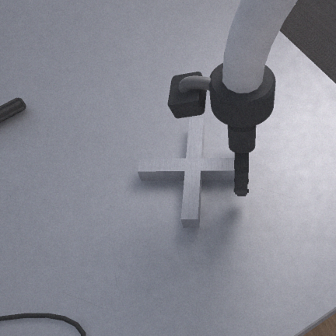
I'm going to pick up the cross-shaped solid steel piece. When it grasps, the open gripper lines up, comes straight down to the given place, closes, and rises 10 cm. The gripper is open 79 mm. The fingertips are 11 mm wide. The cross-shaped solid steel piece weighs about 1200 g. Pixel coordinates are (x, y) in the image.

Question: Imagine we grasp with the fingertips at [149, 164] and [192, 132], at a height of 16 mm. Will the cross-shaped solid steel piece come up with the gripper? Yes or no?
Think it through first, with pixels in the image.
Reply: Way in: a finger hits the cross-shaped solid steel piece at [151, 164].
Answer: No
